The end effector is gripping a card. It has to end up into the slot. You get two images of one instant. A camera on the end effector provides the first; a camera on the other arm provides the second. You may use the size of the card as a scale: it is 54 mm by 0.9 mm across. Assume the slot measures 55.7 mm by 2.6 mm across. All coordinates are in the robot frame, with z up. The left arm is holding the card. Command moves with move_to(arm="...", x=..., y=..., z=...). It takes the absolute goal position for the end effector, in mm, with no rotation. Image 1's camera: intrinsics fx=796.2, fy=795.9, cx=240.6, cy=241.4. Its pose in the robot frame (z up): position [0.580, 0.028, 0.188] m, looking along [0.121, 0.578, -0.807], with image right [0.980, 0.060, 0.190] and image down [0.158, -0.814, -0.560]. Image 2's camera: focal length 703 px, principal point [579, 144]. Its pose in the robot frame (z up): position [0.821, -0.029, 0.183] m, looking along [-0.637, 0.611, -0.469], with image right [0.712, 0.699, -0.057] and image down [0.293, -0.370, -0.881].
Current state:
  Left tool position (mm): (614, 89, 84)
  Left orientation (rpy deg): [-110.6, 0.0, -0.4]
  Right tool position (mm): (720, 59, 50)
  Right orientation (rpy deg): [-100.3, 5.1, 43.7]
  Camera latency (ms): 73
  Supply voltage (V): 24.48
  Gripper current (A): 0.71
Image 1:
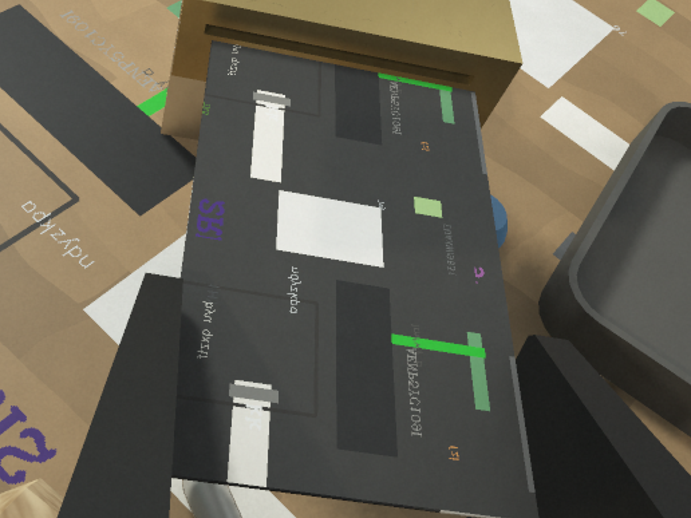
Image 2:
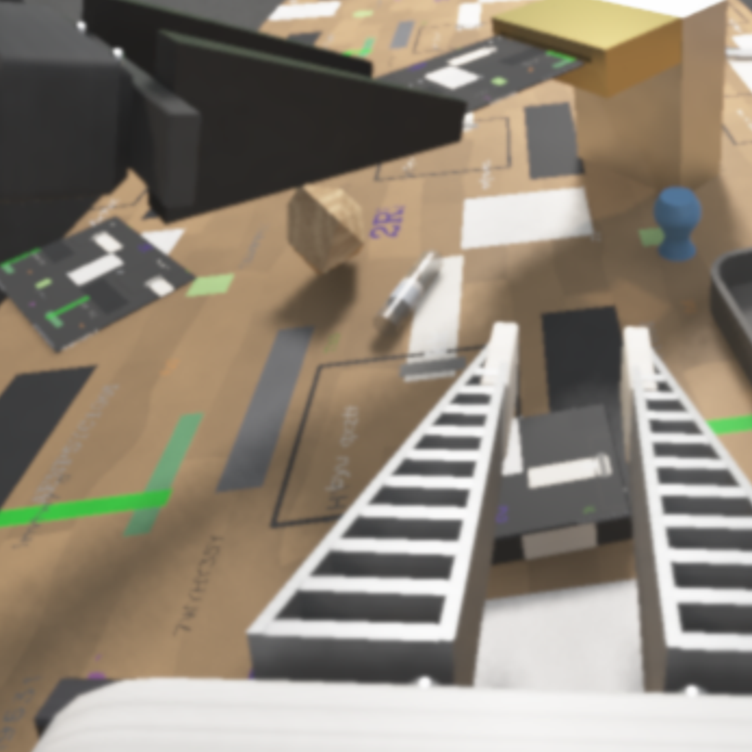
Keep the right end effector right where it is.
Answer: move_to(arm="right", x=720, y=59, z=50)
